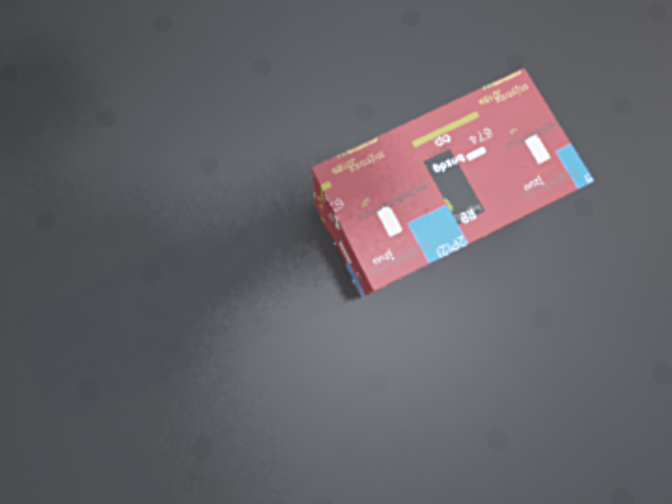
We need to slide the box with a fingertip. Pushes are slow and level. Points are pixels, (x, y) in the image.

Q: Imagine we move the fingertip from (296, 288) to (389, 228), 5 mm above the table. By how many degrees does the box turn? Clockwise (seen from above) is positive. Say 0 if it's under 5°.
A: 0
